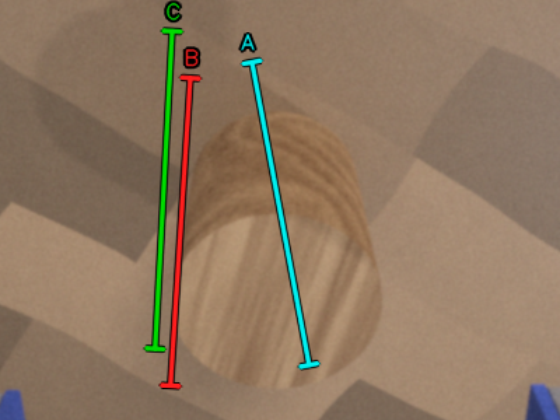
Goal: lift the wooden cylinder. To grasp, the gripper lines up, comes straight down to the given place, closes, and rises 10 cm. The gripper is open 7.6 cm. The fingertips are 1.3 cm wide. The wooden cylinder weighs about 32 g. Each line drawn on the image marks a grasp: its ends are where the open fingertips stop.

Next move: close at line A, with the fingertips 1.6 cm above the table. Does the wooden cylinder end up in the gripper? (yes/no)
yes
